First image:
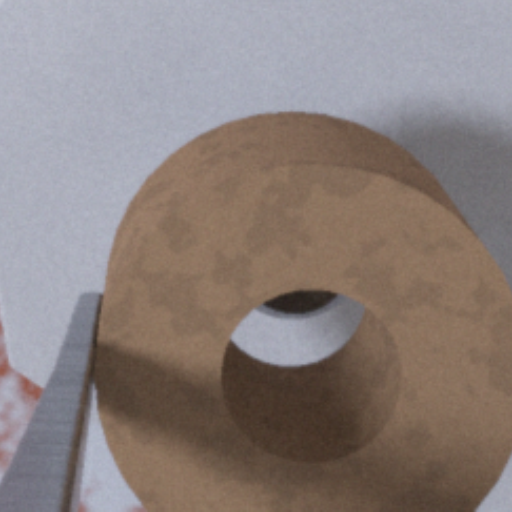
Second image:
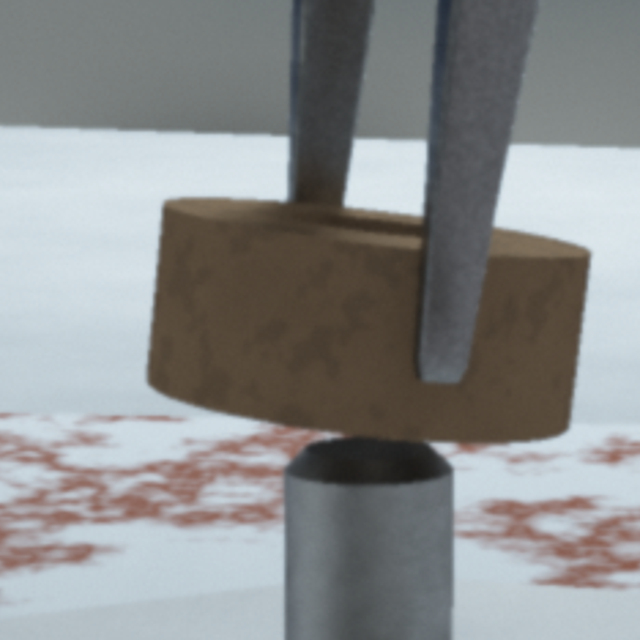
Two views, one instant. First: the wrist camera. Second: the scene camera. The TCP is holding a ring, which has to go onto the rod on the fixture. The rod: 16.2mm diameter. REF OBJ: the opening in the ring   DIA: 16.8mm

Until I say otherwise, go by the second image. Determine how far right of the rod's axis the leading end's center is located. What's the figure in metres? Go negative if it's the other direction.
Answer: -0.0010

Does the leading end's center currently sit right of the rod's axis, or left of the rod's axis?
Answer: Left

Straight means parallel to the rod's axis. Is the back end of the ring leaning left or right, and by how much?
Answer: Right, 6°

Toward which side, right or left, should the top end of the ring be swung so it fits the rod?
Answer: left

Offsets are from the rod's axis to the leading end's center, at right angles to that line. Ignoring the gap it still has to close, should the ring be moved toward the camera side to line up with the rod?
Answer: Yes

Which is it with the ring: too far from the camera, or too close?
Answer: Too far from the camera, 0.8 mm.

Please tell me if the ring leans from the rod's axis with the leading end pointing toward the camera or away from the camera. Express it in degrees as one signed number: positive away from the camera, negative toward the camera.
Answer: -2

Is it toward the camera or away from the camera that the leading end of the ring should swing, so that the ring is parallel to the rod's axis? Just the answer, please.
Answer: Away
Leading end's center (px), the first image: x=290, y=291
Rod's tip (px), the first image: x=295, y=265
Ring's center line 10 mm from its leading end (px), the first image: x=301, y=338
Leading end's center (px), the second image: x=358, y=404
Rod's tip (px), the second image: x=368, y=447
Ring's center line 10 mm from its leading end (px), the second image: x=370, y=299
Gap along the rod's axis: 0.0041 m
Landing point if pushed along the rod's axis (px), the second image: x=358, y=446
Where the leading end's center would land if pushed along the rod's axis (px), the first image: x=286, y=270

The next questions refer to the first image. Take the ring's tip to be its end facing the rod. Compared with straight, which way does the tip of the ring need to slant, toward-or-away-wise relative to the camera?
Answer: Toward the camera

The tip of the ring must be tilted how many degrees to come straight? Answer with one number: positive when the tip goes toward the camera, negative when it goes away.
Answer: +7°
